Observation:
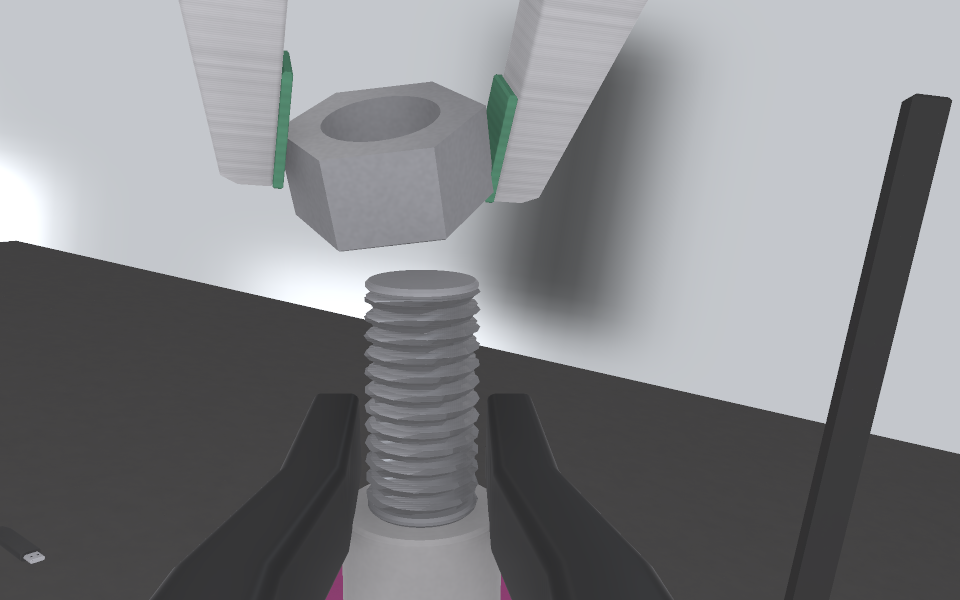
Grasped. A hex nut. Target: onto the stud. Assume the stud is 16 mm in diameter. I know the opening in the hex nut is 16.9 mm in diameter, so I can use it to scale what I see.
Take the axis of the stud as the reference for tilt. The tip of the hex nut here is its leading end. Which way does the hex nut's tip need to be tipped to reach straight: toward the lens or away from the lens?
Toward the lens, by 20.3°.
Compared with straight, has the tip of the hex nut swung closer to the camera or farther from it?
farther
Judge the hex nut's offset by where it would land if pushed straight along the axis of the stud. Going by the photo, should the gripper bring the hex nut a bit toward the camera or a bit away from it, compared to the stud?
A bit toward the camera, 14.0 mm.
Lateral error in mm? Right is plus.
-3.8 mm
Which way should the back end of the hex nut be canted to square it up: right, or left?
It should be canted right.
